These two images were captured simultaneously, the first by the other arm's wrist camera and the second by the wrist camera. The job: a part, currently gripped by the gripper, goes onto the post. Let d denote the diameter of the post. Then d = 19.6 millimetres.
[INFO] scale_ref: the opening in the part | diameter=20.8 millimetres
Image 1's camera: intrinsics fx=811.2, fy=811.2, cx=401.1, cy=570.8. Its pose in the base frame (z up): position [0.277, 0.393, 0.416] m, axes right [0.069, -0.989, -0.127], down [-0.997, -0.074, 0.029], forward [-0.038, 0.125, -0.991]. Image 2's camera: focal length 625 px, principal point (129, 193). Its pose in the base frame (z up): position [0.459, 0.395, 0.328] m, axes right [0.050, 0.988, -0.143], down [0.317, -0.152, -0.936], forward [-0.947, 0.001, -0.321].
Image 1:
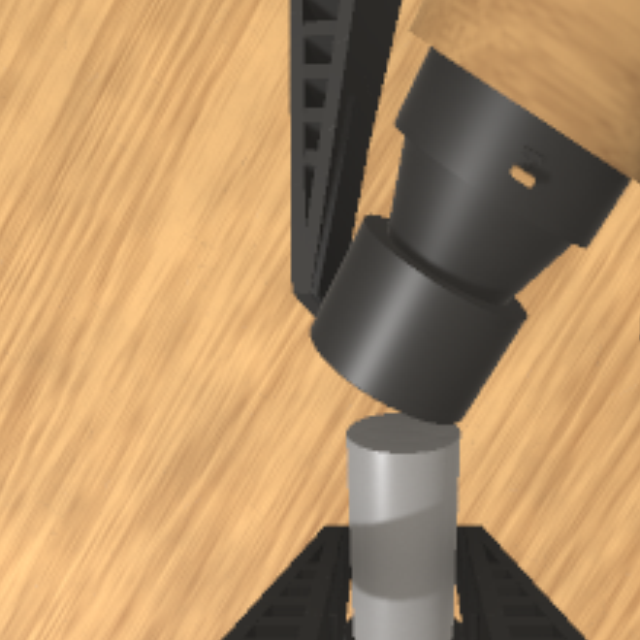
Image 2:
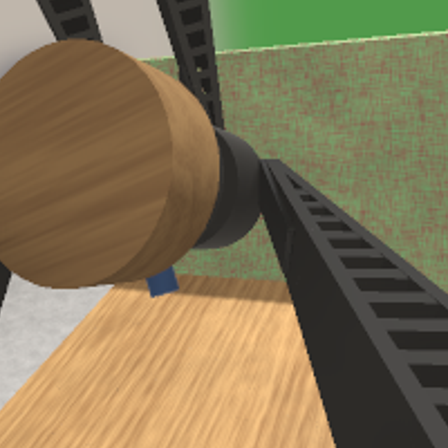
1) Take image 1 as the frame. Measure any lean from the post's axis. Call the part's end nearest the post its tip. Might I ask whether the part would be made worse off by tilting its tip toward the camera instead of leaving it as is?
No

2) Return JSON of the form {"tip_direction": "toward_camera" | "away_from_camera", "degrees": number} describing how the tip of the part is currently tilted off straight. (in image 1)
{"tip_direction": "away_from_camera", "degrees": 4}

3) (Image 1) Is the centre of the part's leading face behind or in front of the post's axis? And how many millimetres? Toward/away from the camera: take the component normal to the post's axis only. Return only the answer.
9.3 mm behind

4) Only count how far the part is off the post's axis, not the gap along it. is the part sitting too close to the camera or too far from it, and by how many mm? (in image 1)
too far from the camera, 9.3 mm

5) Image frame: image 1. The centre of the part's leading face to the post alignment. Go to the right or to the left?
right

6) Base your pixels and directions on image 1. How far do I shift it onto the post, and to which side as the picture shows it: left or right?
2.5 mm to the right

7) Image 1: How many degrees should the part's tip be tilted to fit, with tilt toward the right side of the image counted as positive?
29°

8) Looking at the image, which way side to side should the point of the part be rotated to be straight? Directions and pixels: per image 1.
Right

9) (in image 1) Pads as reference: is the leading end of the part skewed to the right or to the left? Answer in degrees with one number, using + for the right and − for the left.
-28
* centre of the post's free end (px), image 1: (403, 431)
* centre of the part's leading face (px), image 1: (388, 372)
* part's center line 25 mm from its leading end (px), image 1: (462, 241)
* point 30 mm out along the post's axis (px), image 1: (403, 245)
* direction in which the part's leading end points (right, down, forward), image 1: [-0.48, 0.72, 0.49]
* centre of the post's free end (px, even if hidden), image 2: (186, 164)
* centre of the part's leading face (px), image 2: (208, 189)
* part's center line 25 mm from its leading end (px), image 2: (165, 181)
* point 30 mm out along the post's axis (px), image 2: (194, 136)
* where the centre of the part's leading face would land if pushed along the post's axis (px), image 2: (206, 194)
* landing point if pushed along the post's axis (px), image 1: (389, 413)

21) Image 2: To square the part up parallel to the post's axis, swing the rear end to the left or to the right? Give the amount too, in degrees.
28° right

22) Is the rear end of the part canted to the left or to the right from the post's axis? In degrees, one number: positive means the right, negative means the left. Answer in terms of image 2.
-28
